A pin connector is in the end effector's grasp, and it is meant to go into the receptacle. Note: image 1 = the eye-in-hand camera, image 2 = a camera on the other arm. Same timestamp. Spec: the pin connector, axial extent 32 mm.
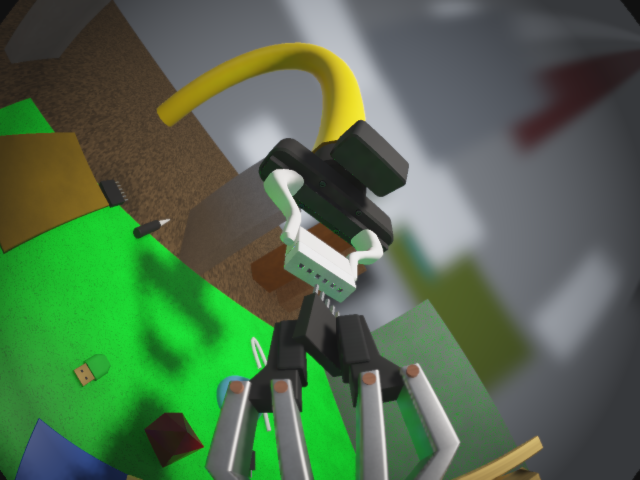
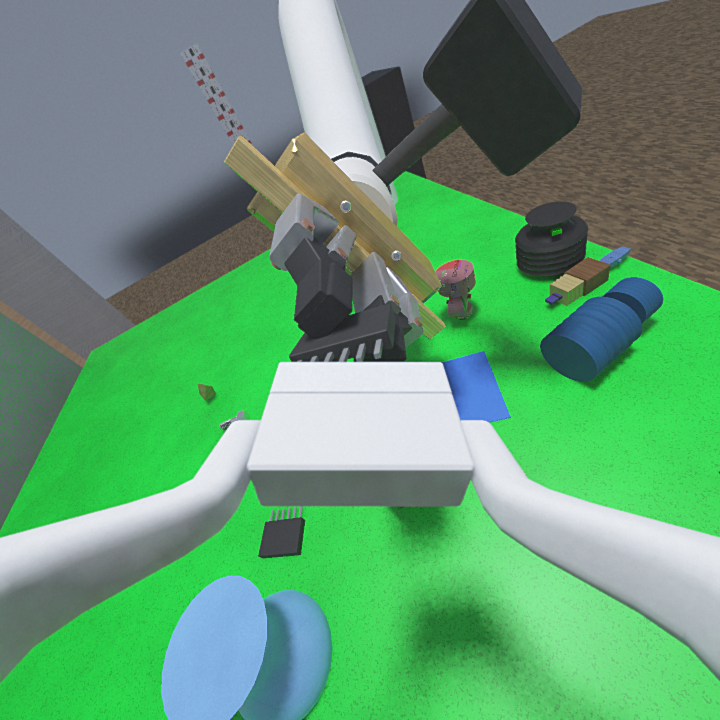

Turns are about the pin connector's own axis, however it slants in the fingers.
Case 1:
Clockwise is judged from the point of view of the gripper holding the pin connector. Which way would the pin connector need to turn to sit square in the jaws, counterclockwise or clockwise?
clockwise
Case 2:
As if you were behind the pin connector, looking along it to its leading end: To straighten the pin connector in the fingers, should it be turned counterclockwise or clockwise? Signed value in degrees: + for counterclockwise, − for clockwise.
-28
